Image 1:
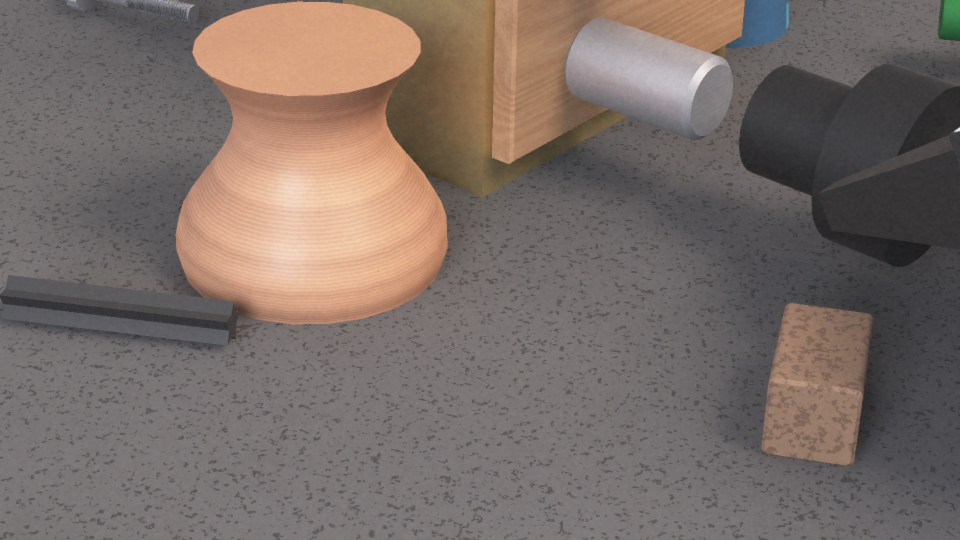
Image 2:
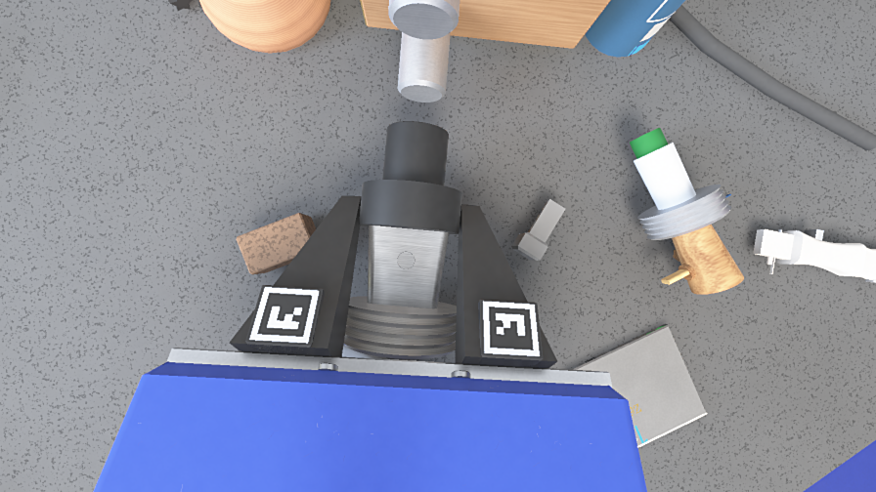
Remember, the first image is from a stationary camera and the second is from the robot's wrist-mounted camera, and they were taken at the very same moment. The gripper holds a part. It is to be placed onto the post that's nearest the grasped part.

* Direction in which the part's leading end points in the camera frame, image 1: [-0.76, -0.35, 0.55]
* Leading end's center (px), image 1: (770, 118)
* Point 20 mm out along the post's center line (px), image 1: (794, 129)
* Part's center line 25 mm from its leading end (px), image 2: (412, 198)
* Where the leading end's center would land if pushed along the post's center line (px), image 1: (711, 98)
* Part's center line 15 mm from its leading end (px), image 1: (834, 142)
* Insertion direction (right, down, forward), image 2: [0.08, -1.00, 0.02]
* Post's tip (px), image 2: (421, 94)
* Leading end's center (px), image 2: (418, 131)
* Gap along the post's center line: 14.2 mm
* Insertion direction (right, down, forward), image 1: [-0.77, -0.34, 0.55]
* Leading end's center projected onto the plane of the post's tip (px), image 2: (421, 93)
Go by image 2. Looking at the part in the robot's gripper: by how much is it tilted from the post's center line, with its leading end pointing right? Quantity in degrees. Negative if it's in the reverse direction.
1
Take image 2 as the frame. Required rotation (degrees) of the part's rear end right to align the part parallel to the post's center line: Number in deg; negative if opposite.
1
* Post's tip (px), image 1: (712, 100)
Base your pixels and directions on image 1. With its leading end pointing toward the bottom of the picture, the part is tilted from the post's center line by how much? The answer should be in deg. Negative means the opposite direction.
-1
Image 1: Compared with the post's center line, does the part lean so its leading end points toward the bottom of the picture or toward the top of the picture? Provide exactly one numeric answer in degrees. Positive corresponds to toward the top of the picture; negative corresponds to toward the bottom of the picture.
1
